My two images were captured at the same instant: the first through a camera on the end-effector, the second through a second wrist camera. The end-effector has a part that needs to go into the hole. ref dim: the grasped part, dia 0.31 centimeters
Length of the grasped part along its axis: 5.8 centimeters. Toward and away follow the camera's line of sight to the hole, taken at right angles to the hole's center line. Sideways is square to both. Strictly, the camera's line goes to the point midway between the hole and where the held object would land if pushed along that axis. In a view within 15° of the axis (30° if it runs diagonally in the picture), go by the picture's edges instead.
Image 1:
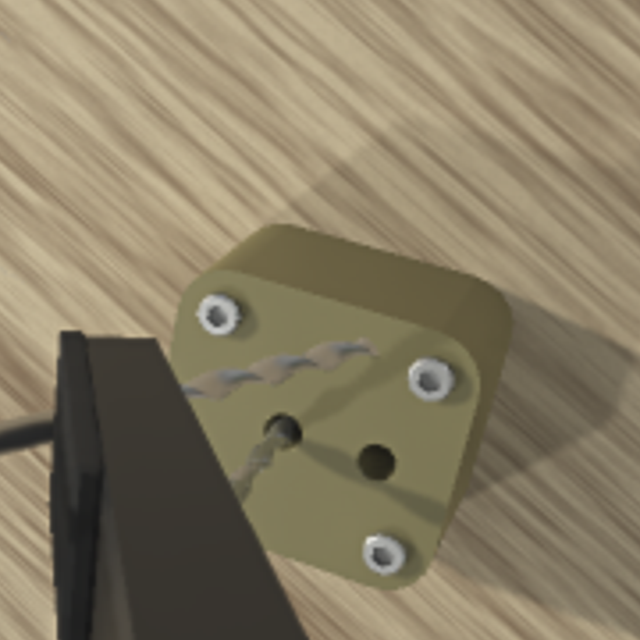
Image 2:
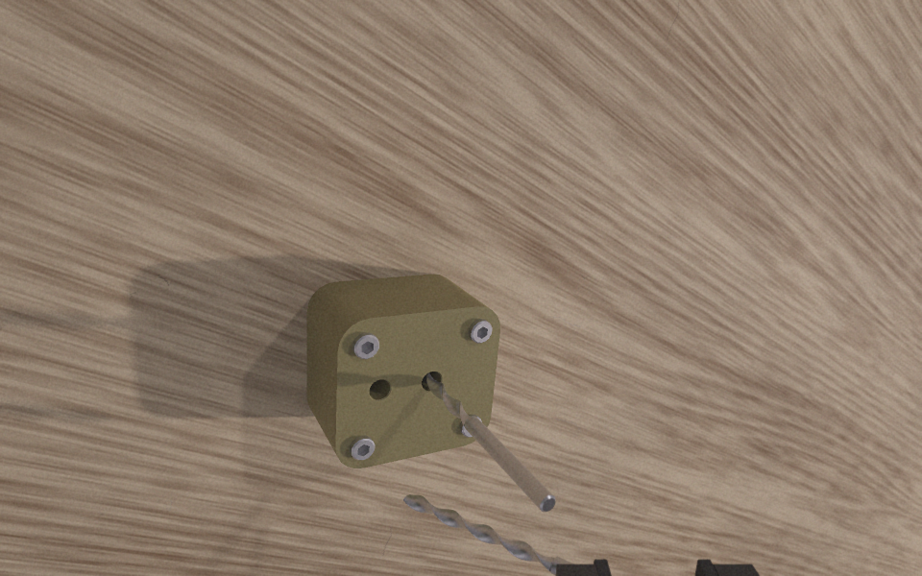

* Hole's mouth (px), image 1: (377, 463)
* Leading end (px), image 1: (369, 347)
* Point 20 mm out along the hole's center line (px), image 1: (331, 535)
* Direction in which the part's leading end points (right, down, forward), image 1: [0.80, -0.18, 0.58]
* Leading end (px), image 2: (407, 498)
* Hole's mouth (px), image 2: (380, 390)
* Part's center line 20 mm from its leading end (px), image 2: (493, 537)
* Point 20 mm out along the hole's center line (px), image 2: (419, 440)
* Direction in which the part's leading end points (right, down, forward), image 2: [-0.84, -0.20, 0.51]
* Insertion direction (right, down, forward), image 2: [-0.46, -0.33, 0.83]
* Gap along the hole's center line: 11.9 mm
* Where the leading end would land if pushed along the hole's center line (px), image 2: (386, 465)
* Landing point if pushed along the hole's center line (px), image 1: (395, 313)
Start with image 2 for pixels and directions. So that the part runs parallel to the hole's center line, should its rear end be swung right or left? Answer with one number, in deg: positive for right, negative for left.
-26
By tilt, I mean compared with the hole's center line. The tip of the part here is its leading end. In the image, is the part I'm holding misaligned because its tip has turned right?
No
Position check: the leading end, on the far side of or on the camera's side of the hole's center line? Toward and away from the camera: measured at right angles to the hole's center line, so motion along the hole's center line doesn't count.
Far side
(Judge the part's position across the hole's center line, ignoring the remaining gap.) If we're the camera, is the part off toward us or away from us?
away from us
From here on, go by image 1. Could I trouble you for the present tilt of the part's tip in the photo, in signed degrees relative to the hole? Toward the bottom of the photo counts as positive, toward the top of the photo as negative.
+2°
